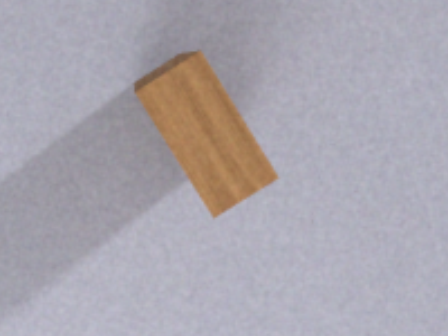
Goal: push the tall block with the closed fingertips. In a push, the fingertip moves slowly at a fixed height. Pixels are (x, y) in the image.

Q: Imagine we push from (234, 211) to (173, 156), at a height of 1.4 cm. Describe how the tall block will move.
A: It slides, and turns clockwise by about 35° (seen from above).
